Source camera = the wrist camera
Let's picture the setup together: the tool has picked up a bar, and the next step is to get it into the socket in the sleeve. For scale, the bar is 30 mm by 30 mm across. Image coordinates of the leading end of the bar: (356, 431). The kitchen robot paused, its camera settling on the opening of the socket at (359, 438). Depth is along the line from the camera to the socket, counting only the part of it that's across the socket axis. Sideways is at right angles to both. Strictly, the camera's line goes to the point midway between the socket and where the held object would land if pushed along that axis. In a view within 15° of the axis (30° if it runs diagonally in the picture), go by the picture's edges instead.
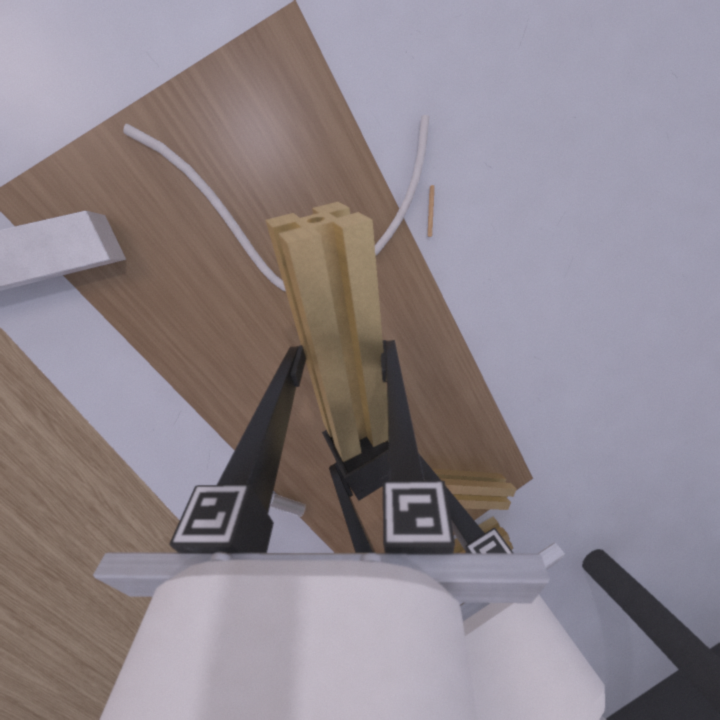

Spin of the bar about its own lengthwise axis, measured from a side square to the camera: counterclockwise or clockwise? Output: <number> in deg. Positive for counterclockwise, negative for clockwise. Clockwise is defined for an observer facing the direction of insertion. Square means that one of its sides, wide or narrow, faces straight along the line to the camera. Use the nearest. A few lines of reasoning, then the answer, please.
Across its tip, its midline runs from (333, 441) to (378, 420)
Square to the camera, that would run from (331, 436) to (380, 426)
So it's rolled about 17° counterclockwise
Answer: 17
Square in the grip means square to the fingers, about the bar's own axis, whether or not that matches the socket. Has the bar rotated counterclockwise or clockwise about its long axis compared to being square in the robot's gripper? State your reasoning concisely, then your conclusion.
Across its tip, its midline runs from (333, 441) to (378, 420)
Square in the fingers, that would run from (331, 432) to (381, 430)
So it's rolled about 28° counterclockwise
Answer: counterclockwise
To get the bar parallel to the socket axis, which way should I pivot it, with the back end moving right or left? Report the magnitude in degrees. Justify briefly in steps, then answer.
Tip at (356, 431)
50 mm back along its center line: (344, 368)
If it were straight, that would be at (329, 374)
The difference has a component of 15.8 px right
At about 2.03 px/mm, that's 15.8 / 2.03 = 7.8 mm
Its back end leans asin(7.8 / 50) = 9° that way, so its tip points left
Answer: left, 9 degrees
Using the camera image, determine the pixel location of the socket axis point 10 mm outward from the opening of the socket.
(354, 428)
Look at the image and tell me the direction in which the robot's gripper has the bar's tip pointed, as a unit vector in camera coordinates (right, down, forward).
[0.11, 0.76, 0.64]
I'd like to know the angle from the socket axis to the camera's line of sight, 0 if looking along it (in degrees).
36 degrees
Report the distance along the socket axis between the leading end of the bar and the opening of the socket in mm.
7.4 mm
